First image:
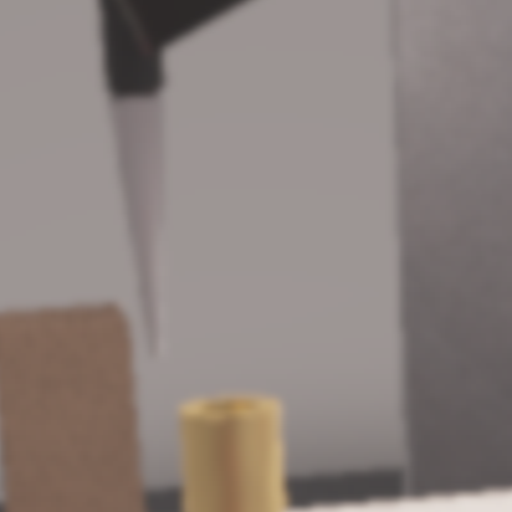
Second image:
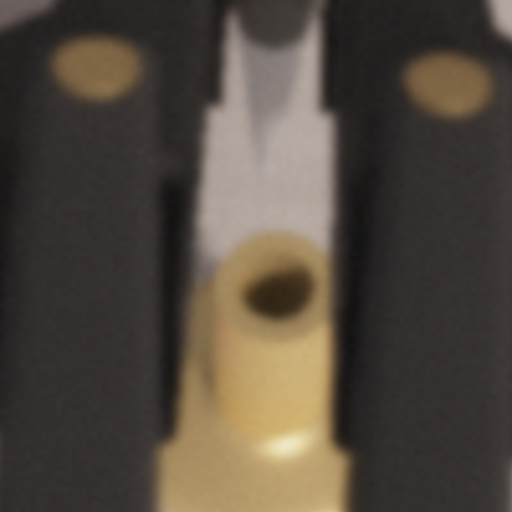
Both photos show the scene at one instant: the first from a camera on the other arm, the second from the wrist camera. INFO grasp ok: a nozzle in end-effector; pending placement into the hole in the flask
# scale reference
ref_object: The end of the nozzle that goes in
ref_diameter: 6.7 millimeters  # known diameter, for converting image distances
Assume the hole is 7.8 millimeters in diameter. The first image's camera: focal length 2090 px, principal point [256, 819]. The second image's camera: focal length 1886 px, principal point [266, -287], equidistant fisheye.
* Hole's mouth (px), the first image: [228, 406]
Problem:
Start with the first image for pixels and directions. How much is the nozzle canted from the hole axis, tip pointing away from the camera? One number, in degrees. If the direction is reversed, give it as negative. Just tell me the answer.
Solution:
0
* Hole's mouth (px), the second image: [277, 285]
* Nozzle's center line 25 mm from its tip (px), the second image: [272, 44]
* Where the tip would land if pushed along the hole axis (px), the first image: [159, 415]
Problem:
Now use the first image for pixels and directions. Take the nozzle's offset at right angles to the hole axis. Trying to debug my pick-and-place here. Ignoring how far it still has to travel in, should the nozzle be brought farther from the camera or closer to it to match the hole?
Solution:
Farther
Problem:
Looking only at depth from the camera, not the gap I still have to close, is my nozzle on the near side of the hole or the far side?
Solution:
It's on the near side.
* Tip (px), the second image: [264, 173]
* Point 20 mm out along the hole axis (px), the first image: [218, 239]
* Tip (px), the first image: [154, 356]
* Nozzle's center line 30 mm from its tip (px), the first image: [135, 93]
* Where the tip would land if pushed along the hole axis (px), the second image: [262, 204]
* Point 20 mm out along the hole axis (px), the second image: [283, 198]
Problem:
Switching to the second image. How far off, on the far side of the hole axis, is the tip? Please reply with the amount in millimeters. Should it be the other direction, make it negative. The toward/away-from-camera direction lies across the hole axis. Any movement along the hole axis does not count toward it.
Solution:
8.9
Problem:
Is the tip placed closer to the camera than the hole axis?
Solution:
No
